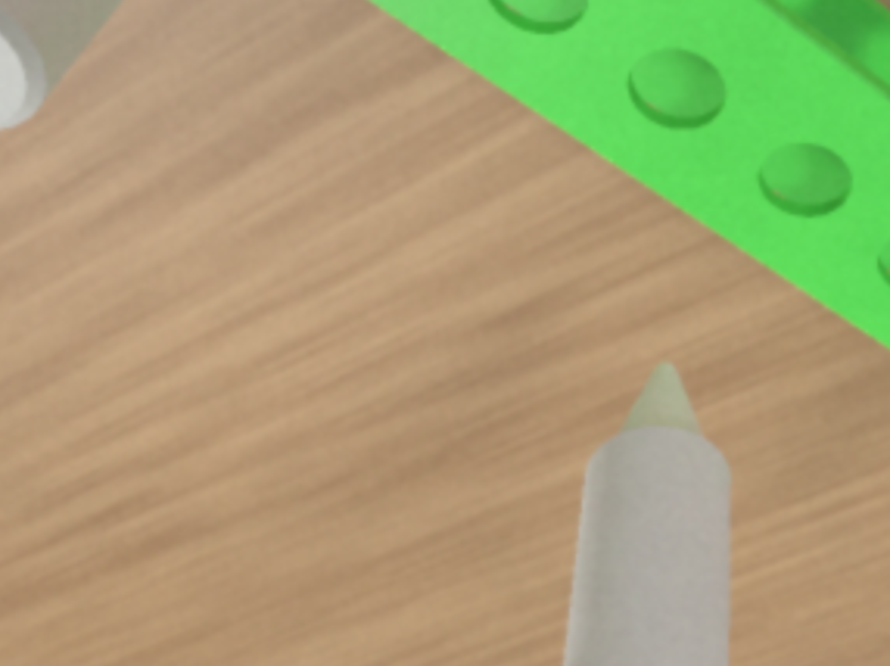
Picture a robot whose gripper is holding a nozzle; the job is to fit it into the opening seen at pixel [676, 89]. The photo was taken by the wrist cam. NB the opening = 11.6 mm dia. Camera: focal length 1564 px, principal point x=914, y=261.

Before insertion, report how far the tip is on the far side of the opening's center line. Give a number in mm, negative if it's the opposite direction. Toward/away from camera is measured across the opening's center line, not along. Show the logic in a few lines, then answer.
Tip at x=665, y=370, opening at x=676, y=89
Gap along the axis ≈ 33.1 mm
Pushed straight in, it lands at x=707, y=179
Its miss has a component of 79.5 px farther from the camera
Scale that way ≈ 6.61 px/mm
Offset = 79.5 / 6.61 = 12.0 mm
So: 12.0
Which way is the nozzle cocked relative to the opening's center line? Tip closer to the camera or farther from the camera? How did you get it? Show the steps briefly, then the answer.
If it were straight, the nozzle would be seen about 46° from end-on
It's seen about 41° from end-on
Its tail end leans 46 - 41 = 5° closer to the camera, so its tip points farther from the camera
So: Farther
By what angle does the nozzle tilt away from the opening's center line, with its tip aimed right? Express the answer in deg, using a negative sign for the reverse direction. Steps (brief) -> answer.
Tip at x=665, y=370
30 mm back along its center line: x=651, y=585
If it were straight, that would be at x=614, y=601
The difference has a component of 31.7 px right
At about 10.99 px/mm, that's 31.7 / 10.99 = 2.9 mm
Its tail end leans asin(2.9 / 30) = 6° that way, so its tip points left
So: -6
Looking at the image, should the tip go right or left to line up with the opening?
Left
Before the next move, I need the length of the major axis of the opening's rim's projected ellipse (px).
100 px
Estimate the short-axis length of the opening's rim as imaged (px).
79 px
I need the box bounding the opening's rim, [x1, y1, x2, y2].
[627, 48, 726, 129]
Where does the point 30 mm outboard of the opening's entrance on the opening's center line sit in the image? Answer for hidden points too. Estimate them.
x=633, y=257
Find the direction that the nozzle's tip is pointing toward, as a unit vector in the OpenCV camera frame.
[-0.09, -0.60, 0.80]
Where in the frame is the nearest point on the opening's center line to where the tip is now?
x=628, y=277
